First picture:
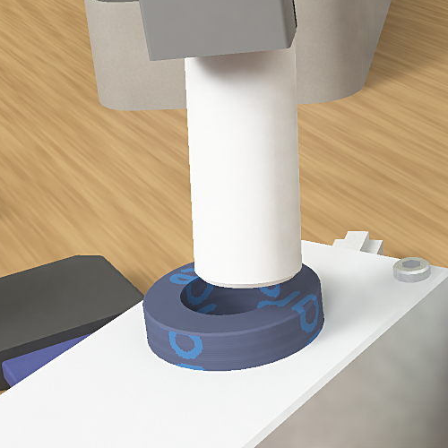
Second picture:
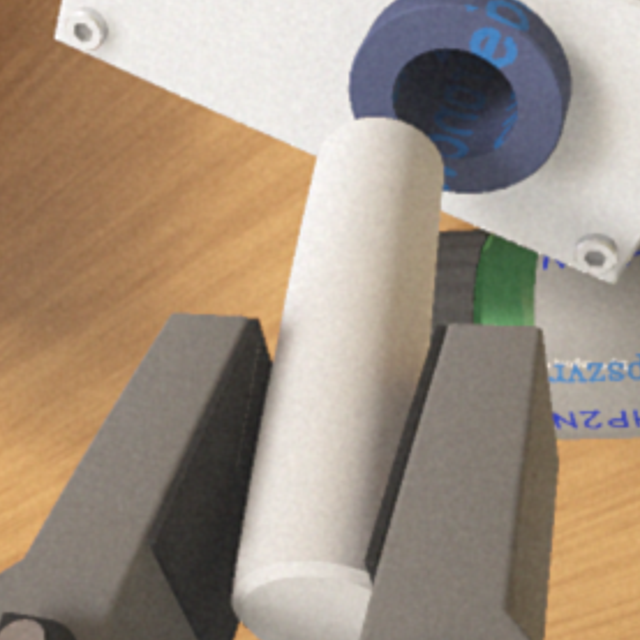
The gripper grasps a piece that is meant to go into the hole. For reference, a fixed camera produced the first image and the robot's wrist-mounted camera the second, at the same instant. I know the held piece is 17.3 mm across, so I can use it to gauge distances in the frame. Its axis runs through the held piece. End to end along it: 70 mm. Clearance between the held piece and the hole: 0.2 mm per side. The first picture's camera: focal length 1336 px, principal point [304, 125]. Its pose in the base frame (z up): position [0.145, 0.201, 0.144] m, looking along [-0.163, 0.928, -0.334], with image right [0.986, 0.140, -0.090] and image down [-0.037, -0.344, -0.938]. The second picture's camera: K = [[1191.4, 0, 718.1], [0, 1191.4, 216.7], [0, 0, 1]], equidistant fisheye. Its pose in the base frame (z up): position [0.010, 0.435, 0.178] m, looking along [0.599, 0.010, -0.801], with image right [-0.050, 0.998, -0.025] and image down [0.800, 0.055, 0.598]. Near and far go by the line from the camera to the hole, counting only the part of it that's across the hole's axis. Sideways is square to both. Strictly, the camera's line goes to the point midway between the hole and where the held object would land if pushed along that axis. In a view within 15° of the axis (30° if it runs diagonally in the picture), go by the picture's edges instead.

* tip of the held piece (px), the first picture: [248, 273]
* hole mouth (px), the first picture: [231, 290]
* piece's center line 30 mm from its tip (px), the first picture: [241, 89]
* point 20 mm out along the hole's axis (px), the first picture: [218, 181]
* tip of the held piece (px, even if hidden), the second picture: [380, 166]
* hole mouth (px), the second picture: [454, 104]
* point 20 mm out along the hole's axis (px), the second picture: [420, 190]
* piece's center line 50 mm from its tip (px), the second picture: [339, 457]
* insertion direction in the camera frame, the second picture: [0.02, -0.60, 0.80]
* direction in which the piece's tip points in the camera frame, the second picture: [-0.12, -0.63, 0.77]
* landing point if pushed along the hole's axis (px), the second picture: [394, 135]
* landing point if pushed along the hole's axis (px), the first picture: [253, 315]

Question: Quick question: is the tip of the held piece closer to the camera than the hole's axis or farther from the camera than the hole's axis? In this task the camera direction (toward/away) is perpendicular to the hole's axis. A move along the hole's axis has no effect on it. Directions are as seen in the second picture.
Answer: farther

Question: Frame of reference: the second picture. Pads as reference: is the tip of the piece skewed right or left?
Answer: left

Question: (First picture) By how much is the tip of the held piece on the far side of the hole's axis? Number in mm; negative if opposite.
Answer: -10.0

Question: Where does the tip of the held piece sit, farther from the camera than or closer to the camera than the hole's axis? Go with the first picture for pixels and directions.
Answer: closer
